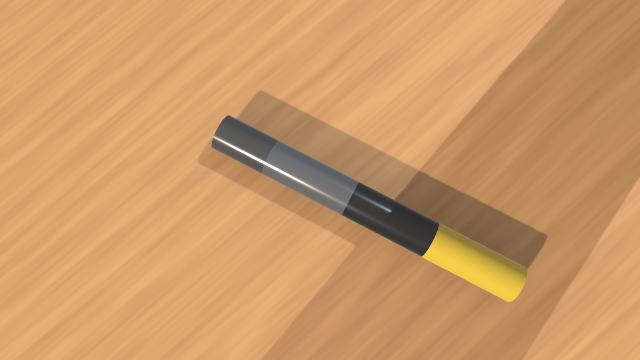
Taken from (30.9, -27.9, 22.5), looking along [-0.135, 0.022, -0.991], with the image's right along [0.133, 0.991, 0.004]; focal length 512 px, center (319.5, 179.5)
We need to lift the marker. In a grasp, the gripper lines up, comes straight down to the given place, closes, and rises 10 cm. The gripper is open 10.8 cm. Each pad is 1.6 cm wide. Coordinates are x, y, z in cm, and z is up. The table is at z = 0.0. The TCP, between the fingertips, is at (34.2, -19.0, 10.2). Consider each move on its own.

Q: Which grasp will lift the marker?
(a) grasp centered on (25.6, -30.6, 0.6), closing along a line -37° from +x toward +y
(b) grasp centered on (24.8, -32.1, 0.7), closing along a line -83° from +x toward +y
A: (a)
